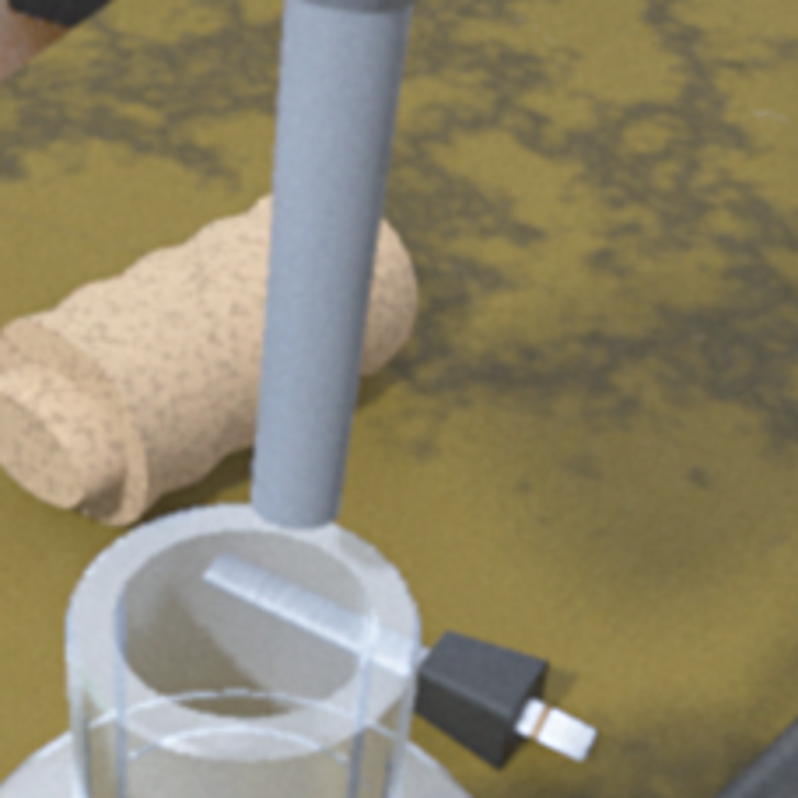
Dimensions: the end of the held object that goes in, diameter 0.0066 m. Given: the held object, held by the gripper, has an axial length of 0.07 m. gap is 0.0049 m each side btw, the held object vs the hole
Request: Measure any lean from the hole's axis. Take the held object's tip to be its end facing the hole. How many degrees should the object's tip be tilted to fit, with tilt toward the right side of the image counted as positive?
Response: 2°

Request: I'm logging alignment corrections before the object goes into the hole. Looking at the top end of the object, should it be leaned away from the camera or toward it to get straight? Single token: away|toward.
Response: toward

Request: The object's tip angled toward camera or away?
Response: toward

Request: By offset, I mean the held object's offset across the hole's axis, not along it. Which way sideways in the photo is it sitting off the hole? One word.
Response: right

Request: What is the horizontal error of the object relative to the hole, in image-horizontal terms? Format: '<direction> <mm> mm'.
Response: right 2.7 mm
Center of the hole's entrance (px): (245, 618)
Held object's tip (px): (295, 506)
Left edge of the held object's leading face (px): (251, 503)
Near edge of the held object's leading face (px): (295, 530)
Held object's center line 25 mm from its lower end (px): (338, 104)
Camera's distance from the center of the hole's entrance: 11.1 cm
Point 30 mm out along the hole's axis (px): (263, 210)
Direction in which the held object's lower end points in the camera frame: [-0.12, 0.87, 0.47]
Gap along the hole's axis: 9.1 mm
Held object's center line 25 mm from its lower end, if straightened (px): (319, 139)
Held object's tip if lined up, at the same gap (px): (250, 510)
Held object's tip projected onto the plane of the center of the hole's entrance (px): (288, 615)
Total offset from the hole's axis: 2.7 mm
